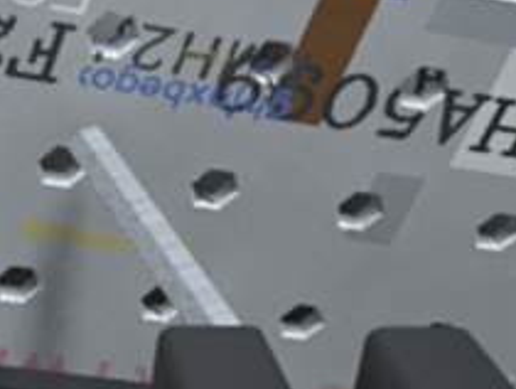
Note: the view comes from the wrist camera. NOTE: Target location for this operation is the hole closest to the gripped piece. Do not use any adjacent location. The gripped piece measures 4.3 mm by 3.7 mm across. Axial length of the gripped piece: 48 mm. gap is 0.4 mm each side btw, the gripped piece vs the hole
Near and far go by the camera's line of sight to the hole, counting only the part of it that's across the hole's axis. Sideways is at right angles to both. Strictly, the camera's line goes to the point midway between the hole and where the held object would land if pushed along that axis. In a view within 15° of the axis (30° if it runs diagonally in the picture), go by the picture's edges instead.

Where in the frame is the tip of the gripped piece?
(84,140)
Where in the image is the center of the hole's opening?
(62,166)
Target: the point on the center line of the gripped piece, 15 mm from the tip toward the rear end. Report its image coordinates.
(165,257)
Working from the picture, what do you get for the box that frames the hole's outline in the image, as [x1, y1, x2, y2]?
[40, 148, 85, 184]
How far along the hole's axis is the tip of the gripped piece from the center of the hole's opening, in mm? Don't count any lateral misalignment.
2 mm
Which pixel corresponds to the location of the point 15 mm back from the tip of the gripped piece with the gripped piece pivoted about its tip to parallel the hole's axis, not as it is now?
(129,249)
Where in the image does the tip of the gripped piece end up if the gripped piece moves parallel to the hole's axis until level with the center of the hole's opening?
(79,126)
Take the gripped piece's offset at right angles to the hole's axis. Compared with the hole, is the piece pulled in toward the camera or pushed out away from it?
Pulled in
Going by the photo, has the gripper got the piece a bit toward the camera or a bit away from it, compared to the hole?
A bit toward the camera, 4 mm.
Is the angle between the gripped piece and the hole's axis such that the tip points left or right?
left
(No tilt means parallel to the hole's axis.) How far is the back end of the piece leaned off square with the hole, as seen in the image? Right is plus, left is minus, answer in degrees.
10.7°
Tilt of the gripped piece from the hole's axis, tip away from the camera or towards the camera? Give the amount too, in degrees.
towards, 11.6°
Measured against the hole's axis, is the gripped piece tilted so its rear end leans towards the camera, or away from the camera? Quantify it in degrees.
away, 11.6°
